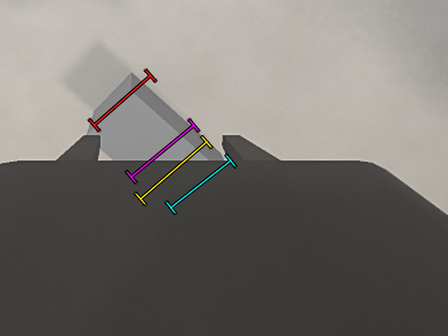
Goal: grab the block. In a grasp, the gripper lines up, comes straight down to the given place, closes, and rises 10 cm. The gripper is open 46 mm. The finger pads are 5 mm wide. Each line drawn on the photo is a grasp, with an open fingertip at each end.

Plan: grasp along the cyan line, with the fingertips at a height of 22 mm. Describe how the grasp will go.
It's held firmly, and lifts cleanly.
